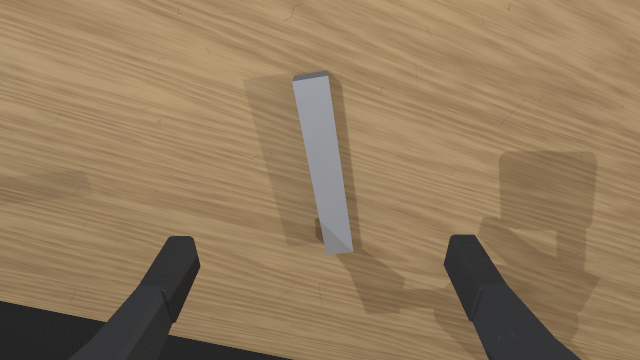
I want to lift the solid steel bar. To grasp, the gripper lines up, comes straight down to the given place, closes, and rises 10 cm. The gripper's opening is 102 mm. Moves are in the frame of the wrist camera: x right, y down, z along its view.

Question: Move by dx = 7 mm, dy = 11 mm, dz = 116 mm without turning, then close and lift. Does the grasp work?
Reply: Yes
